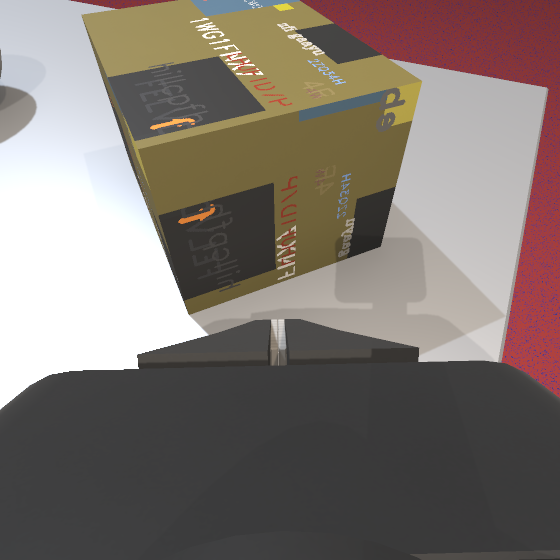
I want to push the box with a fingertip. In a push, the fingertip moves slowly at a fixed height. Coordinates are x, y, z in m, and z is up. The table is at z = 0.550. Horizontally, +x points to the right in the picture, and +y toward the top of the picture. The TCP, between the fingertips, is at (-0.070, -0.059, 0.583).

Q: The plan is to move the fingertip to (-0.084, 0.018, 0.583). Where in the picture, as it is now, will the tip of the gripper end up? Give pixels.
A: (251, 209)

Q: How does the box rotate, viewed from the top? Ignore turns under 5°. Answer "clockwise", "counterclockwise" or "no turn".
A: no turn

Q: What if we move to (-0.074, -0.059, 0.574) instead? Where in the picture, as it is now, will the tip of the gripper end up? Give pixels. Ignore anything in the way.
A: (268, 353)
